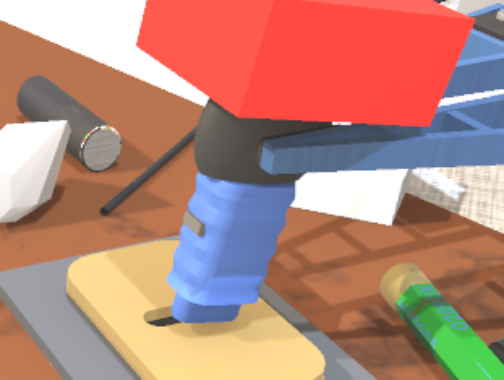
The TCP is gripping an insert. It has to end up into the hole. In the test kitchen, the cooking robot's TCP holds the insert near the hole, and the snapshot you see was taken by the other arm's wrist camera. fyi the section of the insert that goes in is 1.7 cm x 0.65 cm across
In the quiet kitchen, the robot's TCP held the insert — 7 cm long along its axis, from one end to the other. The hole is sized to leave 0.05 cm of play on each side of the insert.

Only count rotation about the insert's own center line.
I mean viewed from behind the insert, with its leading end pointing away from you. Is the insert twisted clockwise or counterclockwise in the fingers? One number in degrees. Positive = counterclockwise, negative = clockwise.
0.1
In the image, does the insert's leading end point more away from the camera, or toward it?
Away
